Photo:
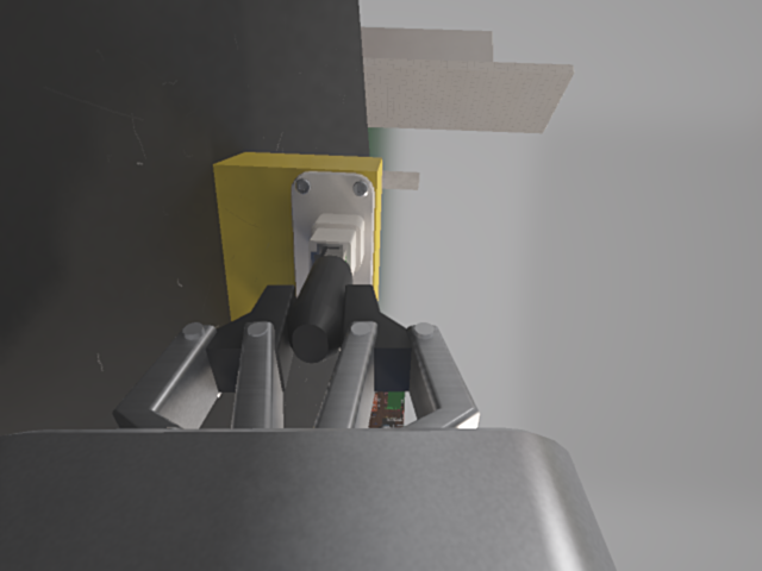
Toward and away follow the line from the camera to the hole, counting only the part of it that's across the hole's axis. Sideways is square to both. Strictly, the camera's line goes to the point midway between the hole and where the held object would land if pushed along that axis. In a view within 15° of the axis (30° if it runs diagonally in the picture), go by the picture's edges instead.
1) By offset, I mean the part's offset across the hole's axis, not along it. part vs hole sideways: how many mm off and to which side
2.7 mm, right
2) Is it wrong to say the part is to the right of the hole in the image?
No
